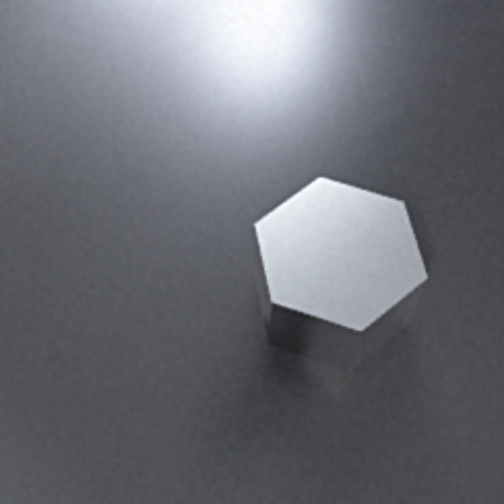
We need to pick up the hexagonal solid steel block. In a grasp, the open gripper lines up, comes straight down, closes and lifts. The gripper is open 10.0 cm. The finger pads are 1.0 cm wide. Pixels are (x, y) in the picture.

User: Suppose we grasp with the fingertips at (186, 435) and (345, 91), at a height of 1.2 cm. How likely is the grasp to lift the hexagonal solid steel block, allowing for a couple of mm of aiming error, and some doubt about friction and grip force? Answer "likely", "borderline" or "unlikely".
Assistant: borderline
